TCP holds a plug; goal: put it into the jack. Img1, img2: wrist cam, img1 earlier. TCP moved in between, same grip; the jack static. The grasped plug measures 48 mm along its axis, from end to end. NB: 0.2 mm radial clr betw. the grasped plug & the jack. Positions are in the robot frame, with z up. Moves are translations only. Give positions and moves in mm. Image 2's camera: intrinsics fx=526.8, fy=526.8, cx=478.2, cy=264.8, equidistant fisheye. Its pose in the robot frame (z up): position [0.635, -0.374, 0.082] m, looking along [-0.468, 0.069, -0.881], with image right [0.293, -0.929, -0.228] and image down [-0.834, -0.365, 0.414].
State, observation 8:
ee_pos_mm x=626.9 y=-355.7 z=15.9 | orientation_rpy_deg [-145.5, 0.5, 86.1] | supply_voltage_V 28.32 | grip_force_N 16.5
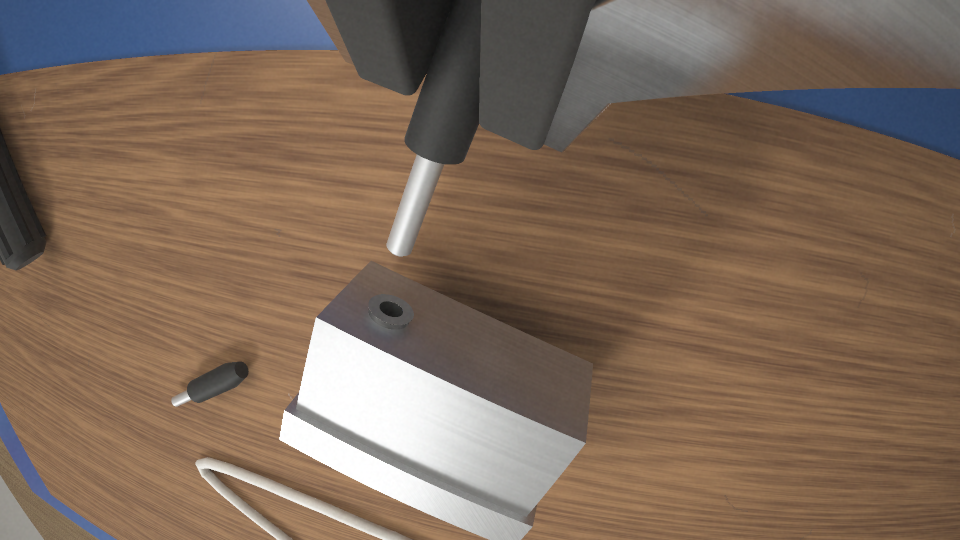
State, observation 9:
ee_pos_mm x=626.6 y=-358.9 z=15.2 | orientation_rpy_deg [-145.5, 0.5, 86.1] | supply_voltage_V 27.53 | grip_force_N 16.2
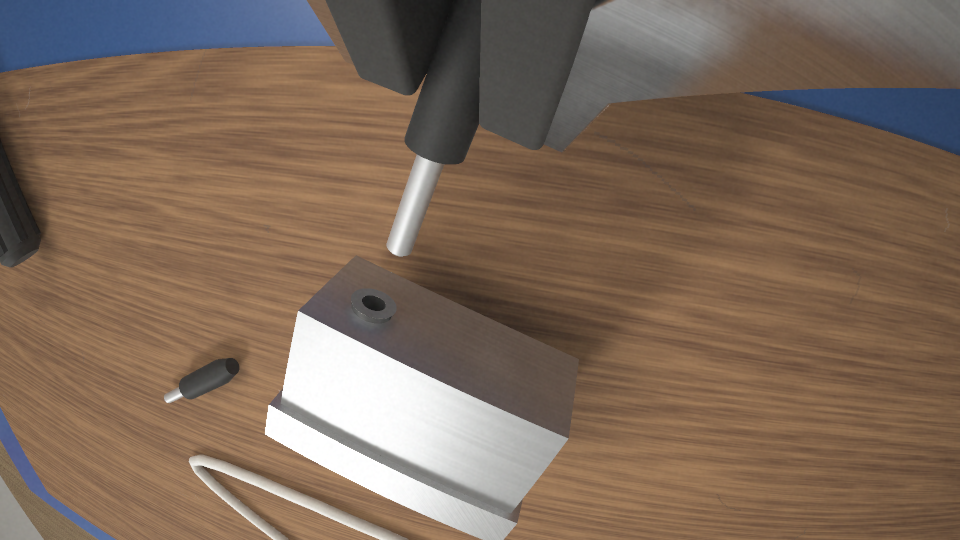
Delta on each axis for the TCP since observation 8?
x=-0.3 y=-3.2 z=-0.7

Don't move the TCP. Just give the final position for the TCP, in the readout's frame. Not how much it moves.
x=626.6 y=-358.9 z=15.2
